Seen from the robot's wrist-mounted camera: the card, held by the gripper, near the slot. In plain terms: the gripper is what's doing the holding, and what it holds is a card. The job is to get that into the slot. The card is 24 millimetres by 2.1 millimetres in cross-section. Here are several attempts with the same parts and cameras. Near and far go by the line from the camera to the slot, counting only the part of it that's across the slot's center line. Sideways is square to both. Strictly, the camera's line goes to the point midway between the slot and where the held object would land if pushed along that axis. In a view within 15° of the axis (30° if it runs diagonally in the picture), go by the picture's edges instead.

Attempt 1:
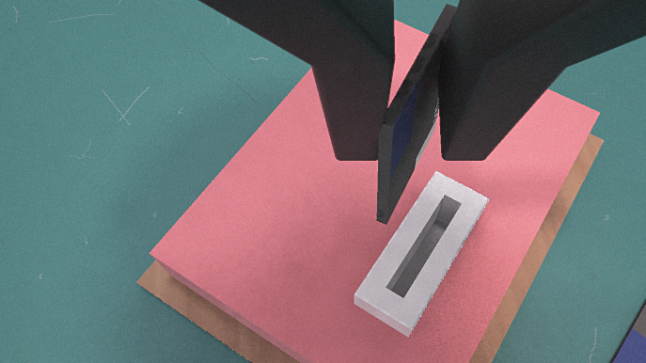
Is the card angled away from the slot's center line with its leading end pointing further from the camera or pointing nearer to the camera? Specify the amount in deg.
Further, 2°
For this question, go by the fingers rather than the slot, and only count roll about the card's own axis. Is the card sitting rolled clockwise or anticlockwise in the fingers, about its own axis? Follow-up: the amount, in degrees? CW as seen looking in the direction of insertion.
Clockwise, 26°
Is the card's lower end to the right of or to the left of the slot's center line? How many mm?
Left, 7.5 mm
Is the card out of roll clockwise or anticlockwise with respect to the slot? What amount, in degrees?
Anticlockwise, 6°
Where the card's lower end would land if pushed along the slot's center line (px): (400, 204)

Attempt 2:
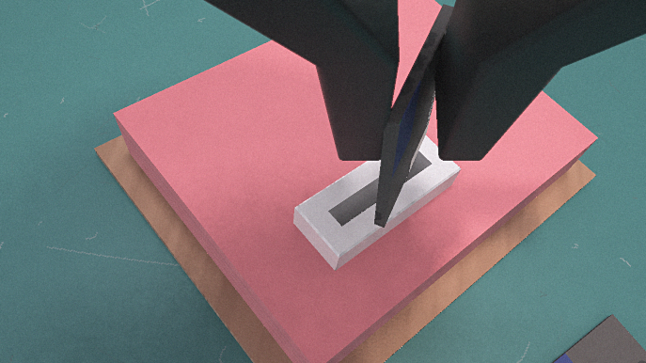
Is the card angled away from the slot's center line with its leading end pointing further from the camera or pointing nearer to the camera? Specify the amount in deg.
Further, 6°
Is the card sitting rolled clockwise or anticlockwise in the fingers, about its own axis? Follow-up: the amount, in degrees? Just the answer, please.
Clockwise, 24°
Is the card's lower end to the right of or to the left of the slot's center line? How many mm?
Right, 2.9 mm
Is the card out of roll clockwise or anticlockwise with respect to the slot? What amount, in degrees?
Anticlockwise, 26°
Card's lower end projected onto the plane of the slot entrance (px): (395, 191)
